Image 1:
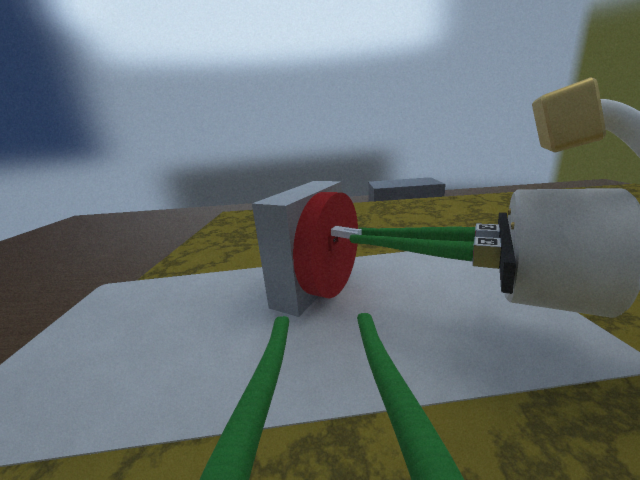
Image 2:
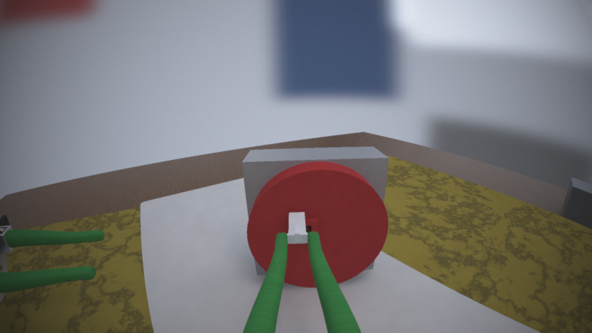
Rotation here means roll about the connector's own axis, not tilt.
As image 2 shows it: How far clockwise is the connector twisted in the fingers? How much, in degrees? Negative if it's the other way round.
0
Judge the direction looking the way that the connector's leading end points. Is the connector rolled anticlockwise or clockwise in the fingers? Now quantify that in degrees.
0°
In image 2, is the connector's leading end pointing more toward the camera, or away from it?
Away
